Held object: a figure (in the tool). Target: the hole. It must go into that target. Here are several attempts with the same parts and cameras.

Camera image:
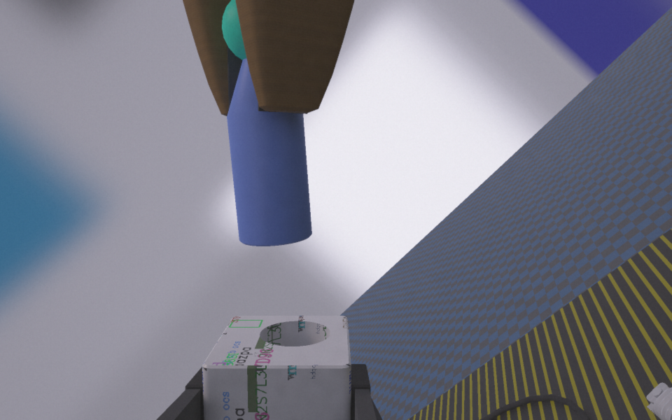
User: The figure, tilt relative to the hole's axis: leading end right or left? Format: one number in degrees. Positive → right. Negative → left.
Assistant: 4
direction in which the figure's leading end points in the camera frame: [0.06, 0.98, 0.17]
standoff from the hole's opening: 28.5 mm

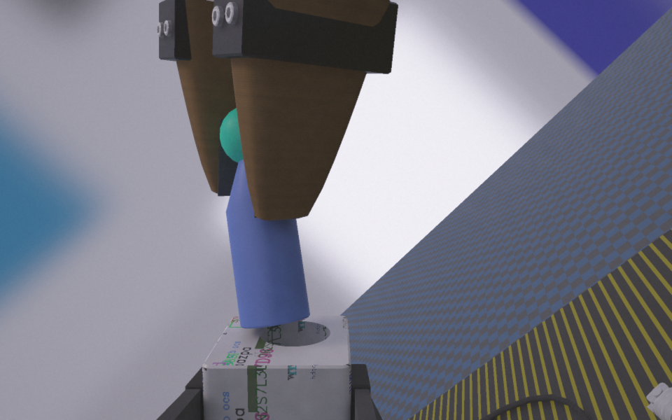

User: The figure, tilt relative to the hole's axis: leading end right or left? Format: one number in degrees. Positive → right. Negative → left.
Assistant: 7
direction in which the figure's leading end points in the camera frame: [0.15, 0.98, -0.11]
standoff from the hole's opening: 3.5 mm

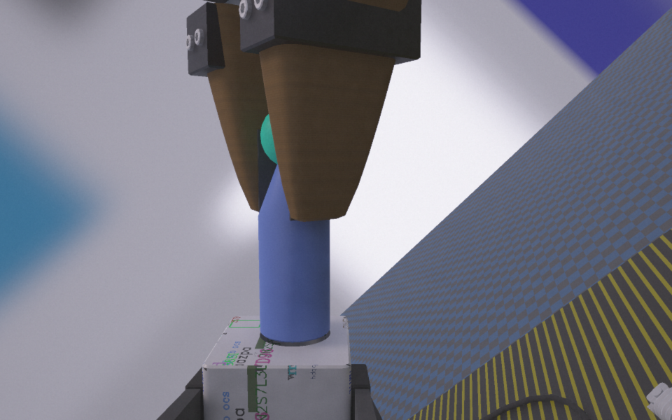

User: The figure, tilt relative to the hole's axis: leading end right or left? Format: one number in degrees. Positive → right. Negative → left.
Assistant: 0
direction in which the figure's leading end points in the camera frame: [0.00, 0.99, 0.11]
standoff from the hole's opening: 0.9 mm

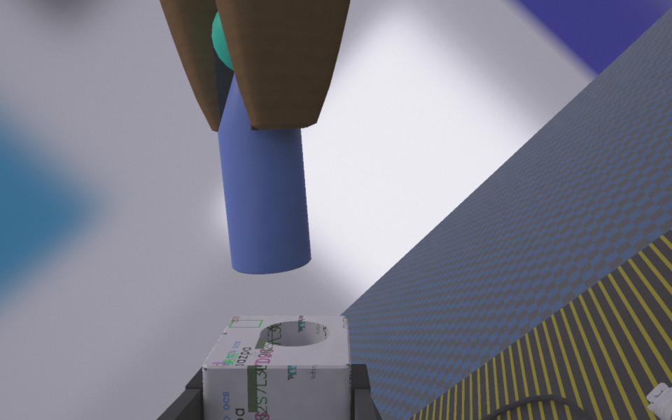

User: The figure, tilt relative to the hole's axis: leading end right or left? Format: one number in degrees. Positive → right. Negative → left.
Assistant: 4
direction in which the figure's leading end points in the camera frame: [0.07, 0.99, 0.16]
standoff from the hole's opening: 23.8 mm

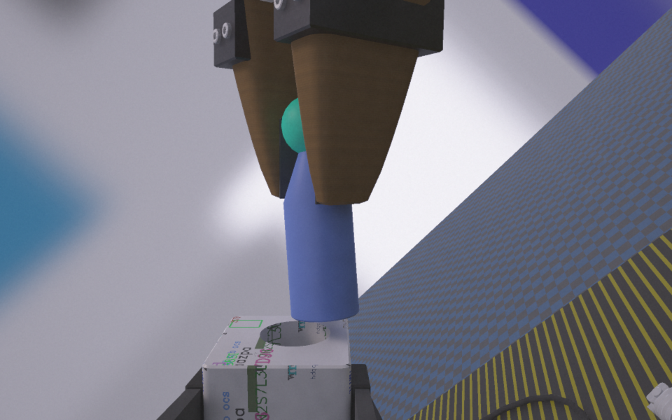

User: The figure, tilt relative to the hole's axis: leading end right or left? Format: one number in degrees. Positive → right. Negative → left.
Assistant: 4
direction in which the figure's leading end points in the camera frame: [0.07, 1.00, 0.01]
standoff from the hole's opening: 4.7 mm

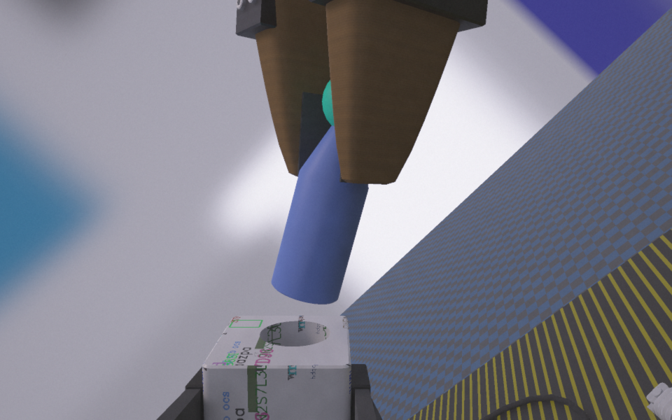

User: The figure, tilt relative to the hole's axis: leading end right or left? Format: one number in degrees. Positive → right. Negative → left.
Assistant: -15
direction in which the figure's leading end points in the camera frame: [-0.26, 0.96, 0.14]
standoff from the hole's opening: 12.1 mm
